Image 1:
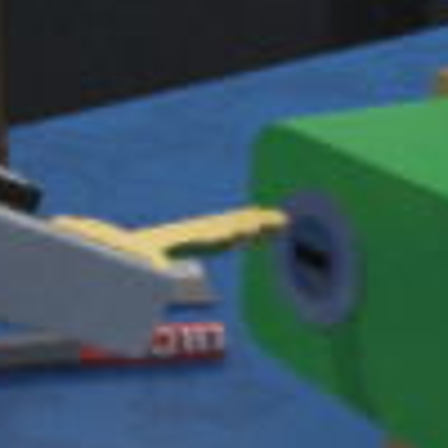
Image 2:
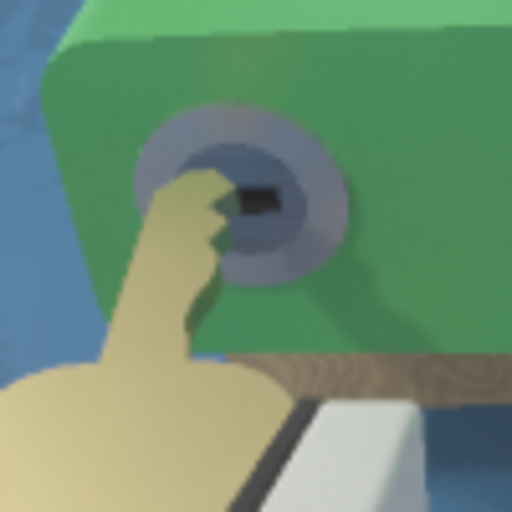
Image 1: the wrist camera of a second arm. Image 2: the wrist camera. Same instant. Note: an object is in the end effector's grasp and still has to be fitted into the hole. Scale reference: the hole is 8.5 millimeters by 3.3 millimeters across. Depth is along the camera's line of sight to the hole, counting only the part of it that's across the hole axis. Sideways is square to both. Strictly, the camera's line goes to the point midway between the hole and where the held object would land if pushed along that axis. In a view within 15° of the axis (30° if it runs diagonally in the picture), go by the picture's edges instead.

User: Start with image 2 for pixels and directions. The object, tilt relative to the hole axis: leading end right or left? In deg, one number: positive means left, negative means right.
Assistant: +2.2
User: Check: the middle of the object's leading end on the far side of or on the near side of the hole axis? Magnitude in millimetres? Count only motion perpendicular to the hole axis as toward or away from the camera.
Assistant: Near side, 6 mm
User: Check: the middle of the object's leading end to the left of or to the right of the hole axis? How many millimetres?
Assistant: Left, 4 mm
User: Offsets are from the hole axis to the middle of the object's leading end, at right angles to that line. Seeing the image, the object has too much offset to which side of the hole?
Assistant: The left
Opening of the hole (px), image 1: (312, 258)
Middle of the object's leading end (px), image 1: (281, 222)
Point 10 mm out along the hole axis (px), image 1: (262, 268)
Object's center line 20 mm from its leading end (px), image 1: (176, 244)
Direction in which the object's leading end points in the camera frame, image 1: [0.79, -0.22, 0.57]
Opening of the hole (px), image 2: (239, 200)
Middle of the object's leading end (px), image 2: (204, 182)
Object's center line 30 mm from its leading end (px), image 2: (140, 408)
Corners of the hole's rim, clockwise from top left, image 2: (196, 188), (278, 186), (282, 213), (202, 214)
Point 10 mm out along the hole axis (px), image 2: (219, 263)
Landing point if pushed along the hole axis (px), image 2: (218, 145)
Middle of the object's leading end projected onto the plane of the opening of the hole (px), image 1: (312, 216)
